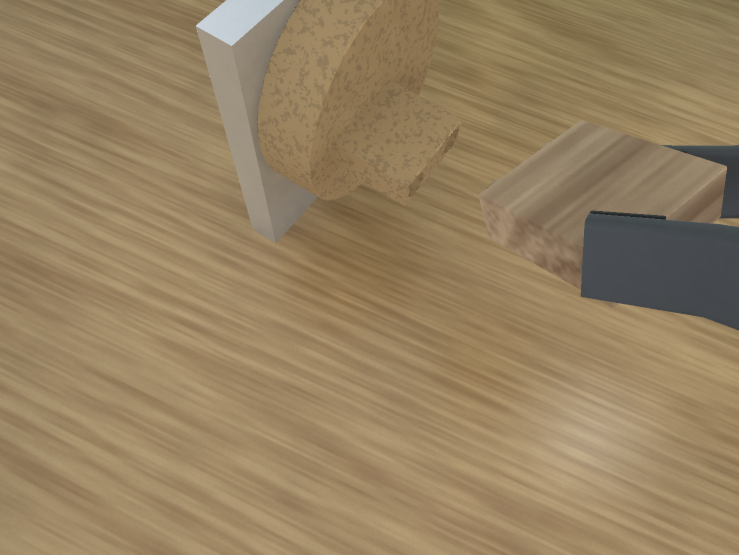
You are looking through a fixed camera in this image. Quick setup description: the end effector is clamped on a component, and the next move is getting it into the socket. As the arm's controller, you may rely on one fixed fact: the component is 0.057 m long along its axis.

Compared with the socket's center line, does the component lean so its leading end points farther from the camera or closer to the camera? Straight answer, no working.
Farther

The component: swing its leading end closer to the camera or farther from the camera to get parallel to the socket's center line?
Closer

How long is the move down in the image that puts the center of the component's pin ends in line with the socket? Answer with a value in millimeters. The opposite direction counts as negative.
11.0

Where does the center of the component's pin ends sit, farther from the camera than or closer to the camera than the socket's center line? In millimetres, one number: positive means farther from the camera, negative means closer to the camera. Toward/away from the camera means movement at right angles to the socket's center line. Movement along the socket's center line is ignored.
-0.8

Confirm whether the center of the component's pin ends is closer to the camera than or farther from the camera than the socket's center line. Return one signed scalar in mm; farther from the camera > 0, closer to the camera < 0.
-0.8

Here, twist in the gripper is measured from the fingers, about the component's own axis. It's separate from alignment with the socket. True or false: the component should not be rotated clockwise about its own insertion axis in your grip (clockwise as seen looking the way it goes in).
False

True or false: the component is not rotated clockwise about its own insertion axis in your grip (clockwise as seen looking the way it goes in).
True

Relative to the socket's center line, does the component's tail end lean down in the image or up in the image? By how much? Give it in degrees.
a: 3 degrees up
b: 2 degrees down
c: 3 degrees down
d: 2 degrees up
a
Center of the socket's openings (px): [434, 162]
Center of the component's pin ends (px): [519, 172]
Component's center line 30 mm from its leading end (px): [590, 203]
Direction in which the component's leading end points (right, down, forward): [-0.56, -0.46, 0.69]
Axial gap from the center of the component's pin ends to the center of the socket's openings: 28.1 mm
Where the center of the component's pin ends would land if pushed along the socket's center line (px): [449, 133]
